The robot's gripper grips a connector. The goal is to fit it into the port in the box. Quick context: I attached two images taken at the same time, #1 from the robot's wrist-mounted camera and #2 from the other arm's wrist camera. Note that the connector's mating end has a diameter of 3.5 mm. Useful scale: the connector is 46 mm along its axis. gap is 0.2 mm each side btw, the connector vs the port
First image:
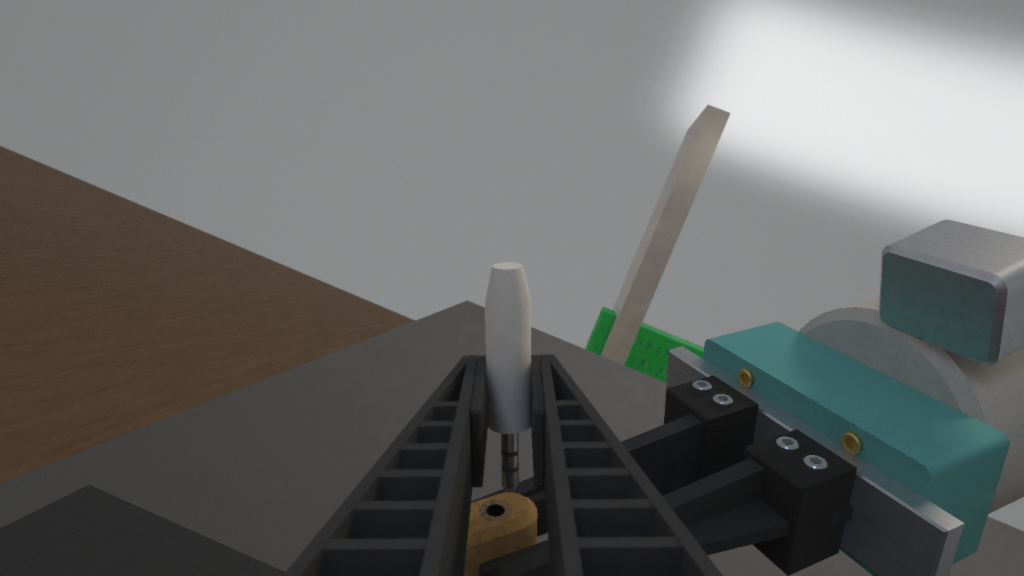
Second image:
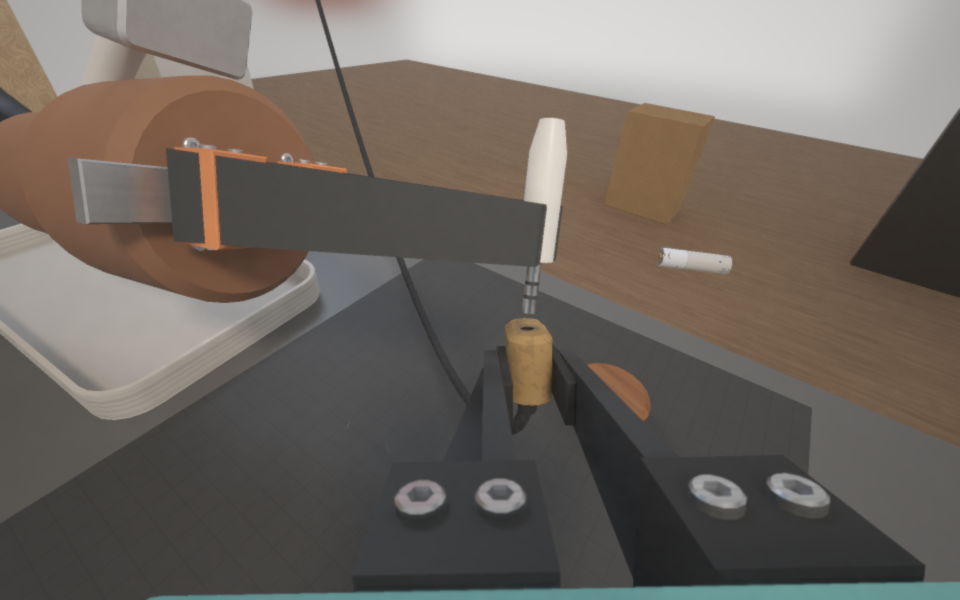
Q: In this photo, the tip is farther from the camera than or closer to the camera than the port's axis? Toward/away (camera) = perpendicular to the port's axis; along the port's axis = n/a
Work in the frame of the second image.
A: closer

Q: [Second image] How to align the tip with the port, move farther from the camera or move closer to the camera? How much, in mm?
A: 3 mm farther

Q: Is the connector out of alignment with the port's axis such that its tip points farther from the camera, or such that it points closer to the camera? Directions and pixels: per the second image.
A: farther

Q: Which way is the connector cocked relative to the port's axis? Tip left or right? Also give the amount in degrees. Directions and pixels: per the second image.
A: 7° left

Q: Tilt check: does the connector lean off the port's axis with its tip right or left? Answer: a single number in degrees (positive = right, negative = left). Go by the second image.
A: -7
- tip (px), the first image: (510,487)
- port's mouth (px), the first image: (495,510)
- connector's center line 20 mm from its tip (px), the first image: (509,395)
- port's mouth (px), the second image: (527,328)
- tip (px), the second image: (528,314)
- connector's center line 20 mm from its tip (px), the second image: (538,235)
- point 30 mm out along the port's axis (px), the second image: (527,213)
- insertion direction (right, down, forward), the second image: [0.02, 0.98, 0.19]
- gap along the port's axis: 5 mm
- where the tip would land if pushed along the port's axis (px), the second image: (528,332)
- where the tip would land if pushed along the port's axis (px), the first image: (510,506)

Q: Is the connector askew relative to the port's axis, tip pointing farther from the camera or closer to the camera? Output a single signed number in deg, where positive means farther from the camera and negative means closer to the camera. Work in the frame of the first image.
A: -7

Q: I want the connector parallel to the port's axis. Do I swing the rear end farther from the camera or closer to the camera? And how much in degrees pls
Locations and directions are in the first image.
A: 7° closer

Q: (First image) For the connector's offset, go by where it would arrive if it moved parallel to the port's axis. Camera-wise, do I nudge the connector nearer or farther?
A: nearer

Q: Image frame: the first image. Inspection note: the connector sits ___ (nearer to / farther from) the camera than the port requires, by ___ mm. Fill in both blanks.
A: Farther from, 1 mm
